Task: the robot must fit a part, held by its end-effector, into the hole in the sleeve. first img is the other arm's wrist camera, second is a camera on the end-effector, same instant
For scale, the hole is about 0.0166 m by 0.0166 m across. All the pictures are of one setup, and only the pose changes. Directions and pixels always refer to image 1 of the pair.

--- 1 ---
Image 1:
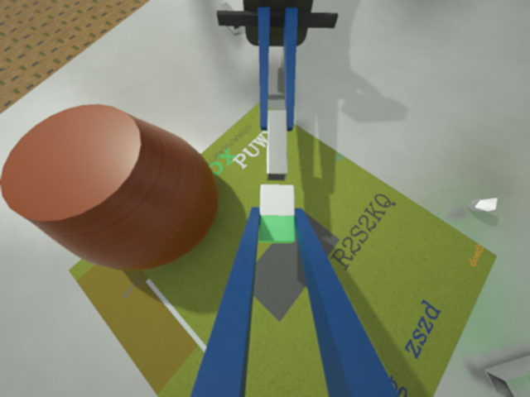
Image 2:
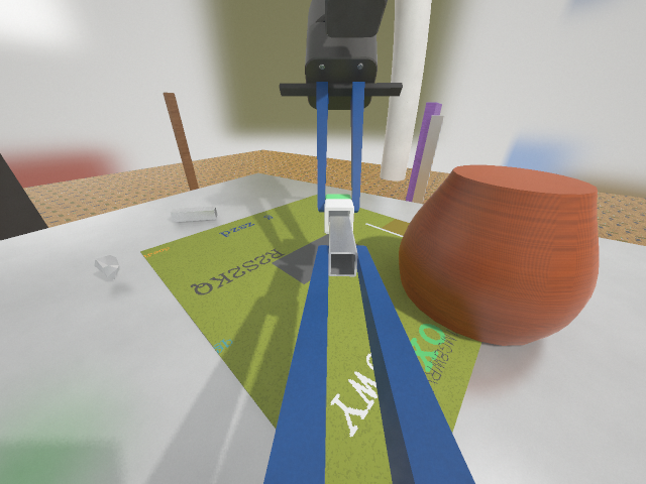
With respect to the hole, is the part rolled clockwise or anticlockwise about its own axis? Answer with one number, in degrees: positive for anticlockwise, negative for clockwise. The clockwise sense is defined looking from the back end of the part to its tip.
0

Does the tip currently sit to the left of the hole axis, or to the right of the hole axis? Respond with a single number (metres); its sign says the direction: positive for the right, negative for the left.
0.0000

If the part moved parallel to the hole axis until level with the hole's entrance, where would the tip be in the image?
(276, 190)

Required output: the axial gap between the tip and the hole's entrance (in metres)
0.0103

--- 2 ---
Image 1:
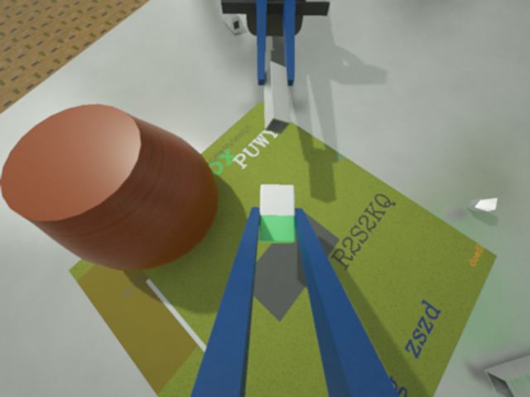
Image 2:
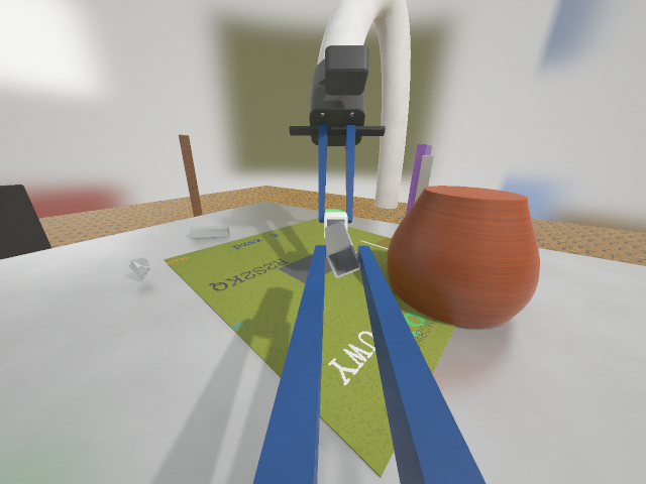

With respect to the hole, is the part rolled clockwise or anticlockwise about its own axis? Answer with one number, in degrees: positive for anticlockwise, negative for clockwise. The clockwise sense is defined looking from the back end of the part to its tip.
23

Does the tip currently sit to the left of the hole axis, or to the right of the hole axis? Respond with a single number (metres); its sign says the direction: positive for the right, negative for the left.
0.0006

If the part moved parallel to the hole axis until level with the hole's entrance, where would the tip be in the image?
(277, 186)

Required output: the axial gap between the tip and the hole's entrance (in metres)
0.0488

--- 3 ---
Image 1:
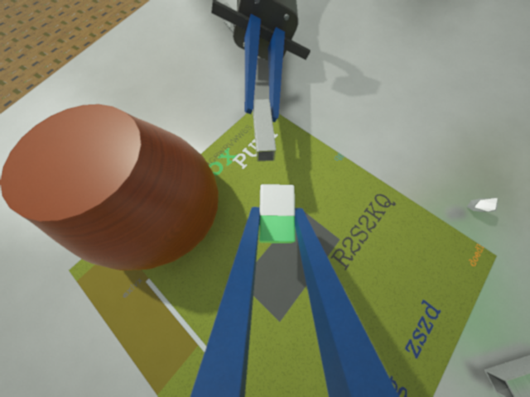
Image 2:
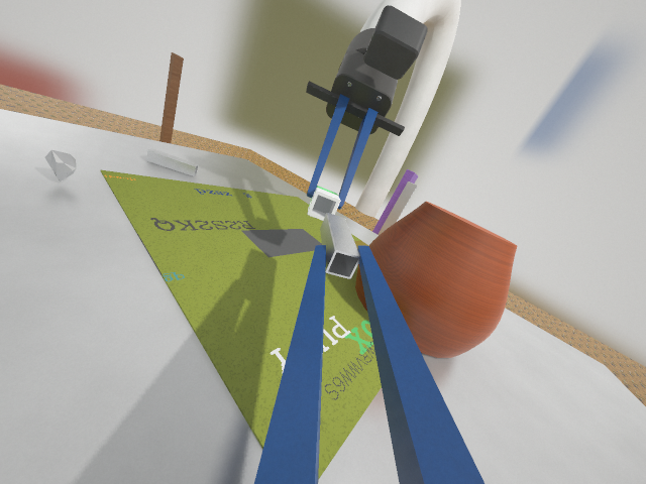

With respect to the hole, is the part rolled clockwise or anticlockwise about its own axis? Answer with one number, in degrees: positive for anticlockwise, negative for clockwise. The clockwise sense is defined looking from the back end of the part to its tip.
2

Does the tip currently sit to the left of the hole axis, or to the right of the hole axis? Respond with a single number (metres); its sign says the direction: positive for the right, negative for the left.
-0.0083

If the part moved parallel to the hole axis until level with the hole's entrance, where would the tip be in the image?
(265, 191)

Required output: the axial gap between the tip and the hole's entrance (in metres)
0.0301
